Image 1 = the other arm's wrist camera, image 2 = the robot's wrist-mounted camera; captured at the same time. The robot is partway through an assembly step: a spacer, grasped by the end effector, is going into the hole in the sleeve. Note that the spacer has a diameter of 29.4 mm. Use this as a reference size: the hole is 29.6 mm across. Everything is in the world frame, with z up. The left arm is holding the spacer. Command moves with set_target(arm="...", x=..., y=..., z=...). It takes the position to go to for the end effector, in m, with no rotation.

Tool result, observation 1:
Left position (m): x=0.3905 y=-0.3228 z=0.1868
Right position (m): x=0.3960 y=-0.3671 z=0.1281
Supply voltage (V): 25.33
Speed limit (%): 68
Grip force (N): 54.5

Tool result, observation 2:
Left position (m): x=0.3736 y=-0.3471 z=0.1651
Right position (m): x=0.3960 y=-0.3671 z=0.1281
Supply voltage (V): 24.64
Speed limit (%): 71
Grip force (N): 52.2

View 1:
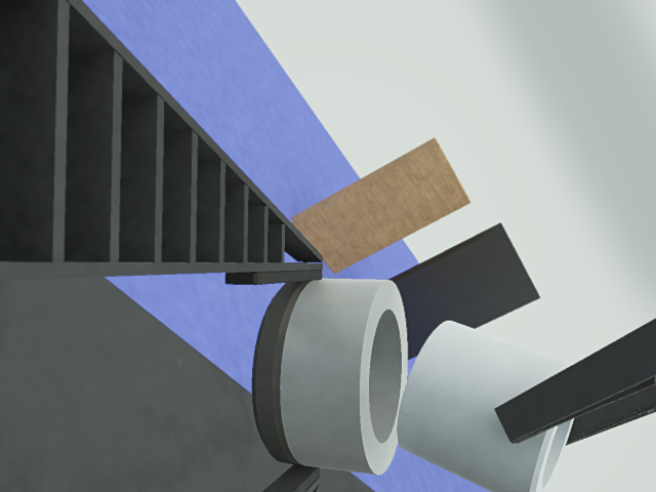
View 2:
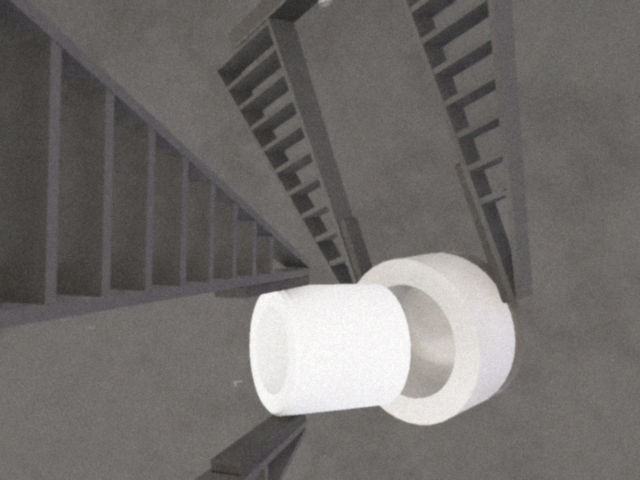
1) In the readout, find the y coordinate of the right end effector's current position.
-0.3671 m
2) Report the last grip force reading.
52.2 N
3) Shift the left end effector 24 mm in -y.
set_target(arm="left", x=0.3736, y=-0.3711, z=0.1651)
